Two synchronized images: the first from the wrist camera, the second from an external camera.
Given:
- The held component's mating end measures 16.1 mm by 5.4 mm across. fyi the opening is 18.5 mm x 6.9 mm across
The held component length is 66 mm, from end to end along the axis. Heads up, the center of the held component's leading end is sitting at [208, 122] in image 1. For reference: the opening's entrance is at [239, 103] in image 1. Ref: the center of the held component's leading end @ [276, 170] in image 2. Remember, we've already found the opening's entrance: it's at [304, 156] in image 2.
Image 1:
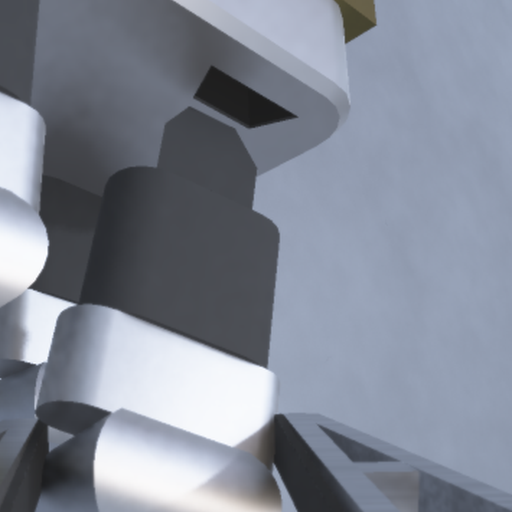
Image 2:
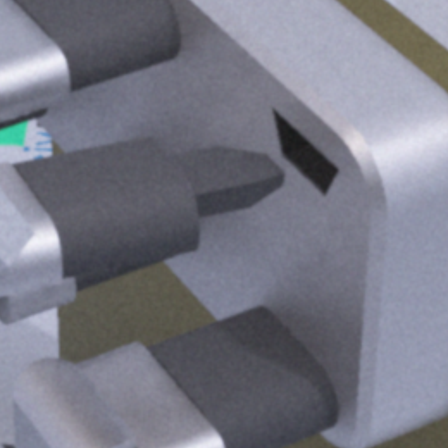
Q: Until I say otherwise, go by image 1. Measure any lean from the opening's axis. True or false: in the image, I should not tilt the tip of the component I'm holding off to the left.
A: False

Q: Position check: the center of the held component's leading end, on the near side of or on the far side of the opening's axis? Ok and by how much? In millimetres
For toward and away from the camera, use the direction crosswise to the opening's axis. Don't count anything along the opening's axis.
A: far side, 0.3 mm

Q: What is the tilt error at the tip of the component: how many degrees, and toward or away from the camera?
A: 8° away from the camera

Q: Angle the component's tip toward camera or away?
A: toward

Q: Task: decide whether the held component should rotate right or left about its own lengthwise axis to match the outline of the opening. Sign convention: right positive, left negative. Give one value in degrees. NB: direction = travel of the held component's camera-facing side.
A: +13

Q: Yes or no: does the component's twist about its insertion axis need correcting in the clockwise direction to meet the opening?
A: Yes
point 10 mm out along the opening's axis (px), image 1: [240, 158]
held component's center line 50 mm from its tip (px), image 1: [160, 421]
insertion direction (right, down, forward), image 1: [0.03, -0.92, 0.38]
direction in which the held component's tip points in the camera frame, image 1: [0.17, -0.86, 0.49]
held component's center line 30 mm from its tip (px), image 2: [96, 207]
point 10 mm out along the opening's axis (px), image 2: [249, 175]
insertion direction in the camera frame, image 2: [0.89, -0.29, 0.35]
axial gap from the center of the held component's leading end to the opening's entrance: 3.0 mm
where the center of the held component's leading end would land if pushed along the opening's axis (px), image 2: [292, 165]
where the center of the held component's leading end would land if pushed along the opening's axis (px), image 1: [207, 105]
